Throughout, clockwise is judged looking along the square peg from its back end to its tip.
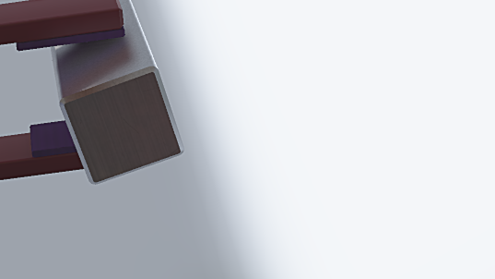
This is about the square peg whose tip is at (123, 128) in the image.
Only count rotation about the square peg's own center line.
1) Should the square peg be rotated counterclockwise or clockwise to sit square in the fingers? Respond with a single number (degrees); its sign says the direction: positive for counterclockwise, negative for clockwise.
13
